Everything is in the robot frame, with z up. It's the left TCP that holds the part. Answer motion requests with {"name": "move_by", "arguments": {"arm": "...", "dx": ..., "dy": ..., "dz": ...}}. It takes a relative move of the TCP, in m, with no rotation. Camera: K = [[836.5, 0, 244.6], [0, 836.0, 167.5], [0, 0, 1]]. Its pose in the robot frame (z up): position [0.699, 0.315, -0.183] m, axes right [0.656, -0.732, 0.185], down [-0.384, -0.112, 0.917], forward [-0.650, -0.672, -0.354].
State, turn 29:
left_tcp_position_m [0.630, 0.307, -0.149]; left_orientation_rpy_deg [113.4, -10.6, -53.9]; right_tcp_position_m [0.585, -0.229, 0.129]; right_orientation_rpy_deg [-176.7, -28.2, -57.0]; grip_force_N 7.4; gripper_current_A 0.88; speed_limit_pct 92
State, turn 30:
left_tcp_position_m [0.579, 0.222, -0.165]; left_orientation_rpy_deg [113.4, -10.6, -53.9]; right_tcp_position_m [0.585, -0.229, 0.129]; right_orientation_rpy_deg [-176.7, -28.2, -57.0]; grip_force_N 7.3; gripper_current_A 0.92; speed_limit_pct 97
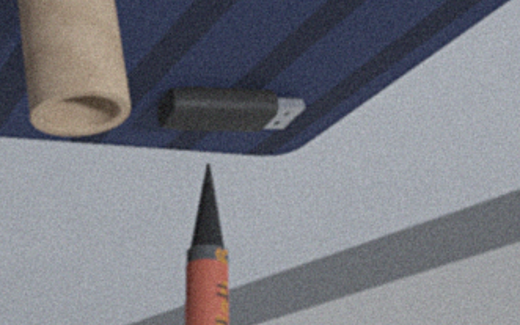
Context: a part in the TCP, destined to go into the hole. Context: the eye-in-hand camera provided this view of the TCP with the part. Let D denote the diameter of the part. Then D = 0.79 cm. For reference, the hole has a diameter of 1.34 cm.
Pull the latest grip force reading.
7.3 N
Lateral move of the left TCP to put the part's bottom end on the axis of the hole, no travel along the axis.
{"name": "move_by", "arguments": {"arm": "left", "dx": 0.001, "dy": 0.028, "dz": 0.000}}
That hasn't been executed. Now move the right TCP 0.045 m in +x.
{"name": "move_by", "arguments": {"arm": "right", "dx": 0.045, "dy": 0.000, "dz": 0.000}}
